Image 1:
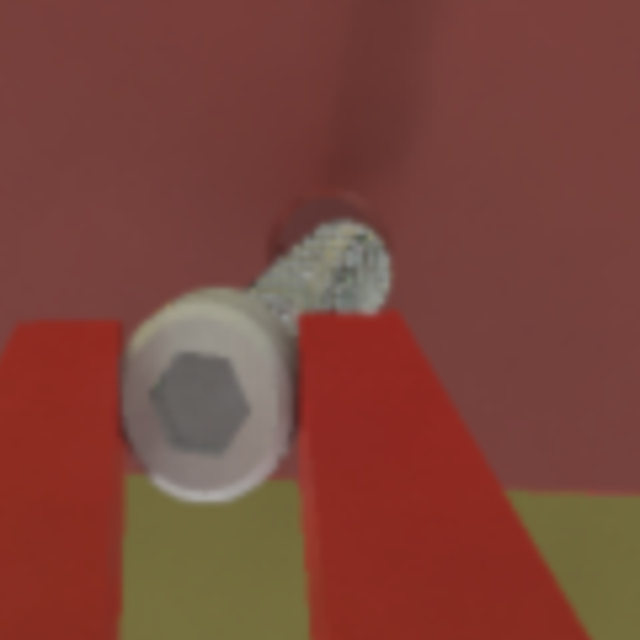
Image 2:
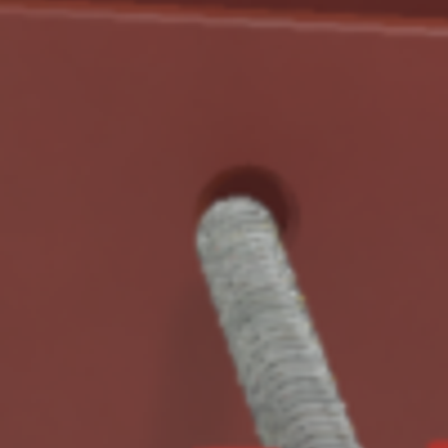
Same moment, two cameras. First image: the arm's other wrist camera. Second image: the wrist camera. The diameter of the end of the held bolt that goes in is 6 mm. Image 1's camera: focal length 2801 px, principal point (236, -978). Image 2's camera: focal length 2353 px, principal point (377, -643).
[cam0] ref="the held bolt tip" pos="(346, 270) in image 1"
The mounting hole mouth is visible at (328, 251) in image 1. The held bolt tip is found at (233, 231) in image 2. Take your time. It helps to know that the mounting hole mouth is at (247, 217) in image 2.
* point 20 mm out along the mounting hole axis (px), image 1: (347, 404)
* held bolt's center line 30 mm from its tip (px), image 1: (237, 369)
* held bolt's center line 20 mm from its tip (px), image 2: (295, 404)
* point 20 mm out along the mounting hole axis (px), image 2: (236, 323)
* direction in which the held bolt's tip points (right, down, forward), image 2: [-0.27, -0.24, 0.93]
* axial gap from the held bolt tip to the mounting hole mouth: 2.8 mm
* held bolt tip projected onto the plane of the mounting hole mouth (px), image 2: (234, 218)
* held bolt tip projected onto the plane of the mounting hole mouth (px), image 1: (343, 250)

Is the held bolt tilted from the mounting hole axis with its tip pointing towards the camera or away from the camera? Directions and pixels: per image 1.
away

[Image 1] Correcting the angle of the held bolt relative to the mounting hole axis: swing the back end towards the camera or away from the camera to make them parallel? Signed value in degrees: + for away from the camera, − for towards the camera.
16.1

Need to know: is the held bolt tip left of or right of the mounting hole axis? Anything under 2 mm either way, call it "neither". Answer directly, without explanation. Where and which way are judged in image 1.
neither

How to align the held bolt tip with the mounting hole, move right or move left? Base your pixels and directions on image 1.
left

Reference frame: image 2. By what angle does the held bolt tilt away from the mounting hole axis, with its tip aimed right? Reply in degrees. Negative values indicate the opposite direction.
-15.9

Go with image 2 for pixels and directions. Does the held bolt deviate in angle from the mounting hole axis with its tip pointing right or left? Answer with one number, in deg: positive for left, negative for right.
15.9
